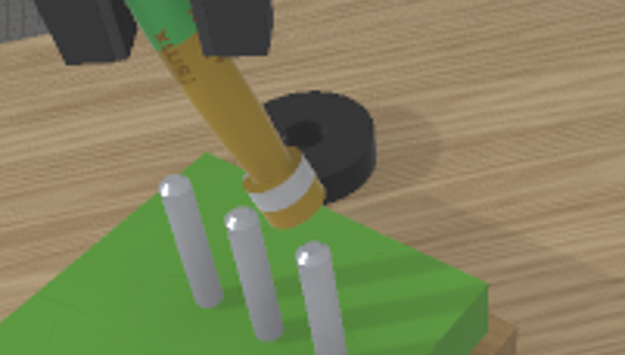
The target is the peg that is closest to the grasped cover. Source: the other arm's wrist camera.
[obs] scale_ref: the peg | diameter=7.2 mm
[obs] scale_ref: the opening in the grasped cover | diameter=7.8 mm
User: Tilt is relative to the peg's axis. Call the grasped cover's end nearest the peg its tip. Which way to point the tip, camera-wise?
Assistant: Away from the camera.
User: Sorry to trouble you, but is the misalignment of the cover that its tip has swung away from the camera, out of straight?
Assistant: No
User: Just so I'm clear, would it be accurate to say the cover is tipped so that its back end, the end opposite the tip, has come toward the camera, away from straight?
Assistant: No
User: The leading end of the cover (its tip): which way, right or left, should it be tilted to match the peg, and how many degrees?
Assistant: Left, 20.0°
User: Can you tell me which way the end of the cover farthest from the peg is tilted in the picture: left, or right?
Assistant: Left
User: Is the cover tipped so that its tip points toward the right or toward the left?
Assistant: Its tip points toward the right.
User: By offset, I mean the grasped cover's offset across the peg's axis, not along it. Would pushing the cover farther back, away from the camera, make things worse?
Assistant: Yes
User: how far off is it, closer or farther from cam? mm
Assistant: farther, 2.8 mm
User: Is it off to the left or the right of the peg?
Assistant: left
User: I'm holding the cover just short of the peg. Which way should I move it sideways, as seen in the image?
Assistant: Right.
